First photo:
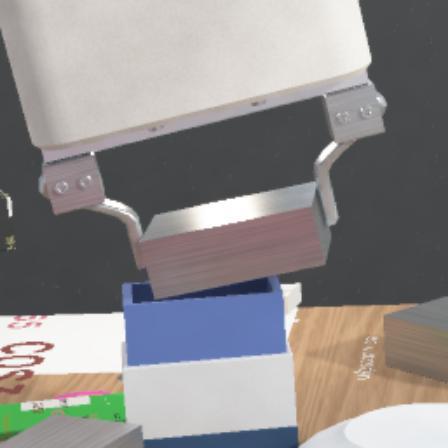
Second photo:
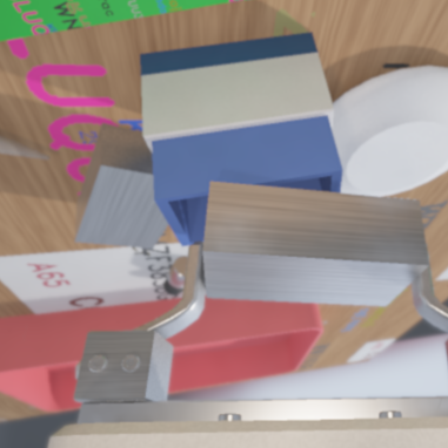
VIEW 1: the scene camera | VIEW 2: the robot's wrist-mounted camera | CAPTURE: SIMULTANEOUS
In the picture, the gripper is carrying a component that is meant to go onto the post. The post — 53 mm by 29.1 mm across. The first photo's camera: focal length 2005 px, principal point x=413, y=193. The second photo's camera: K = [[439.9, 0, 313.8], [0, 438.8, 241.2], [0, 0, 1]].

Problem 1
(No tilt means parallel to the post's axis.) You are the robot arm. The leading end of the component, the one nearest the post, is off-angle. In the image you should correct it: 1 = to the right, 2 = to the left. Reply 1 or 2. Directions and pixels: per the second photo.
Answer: 2
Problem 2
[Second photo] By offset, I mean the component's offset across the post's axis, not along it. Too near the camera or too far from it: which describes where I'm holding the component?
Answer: Too far from it.
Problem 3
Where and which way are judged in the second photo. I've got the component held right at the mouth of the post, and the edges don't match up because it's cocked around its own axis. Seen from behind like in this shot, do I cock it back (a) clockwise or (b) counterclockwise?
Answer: b
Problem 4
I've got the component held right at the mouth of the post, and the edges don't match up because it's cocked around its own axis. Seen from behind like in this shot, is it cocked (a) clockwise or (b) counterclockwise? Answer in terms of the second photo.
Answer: a
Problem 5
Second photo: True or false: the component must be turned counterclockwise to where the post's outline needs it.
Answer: True
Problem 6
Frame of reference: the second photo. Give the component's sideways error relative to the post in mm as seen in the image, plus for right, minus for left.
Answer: +15.2 mm
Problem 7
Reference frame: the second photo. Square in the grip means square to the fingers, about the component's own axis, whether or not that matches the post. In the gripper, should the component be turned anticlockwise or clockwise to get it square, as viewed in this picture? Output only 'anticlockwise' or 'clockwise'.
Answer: anticlockwise
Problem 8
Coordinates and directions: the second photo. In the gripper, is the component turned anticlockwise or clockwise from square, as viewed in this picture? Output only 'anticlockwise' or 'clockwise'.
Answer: clockwise
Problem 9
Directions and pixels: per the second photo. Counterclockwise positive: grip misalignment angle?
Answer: -10°
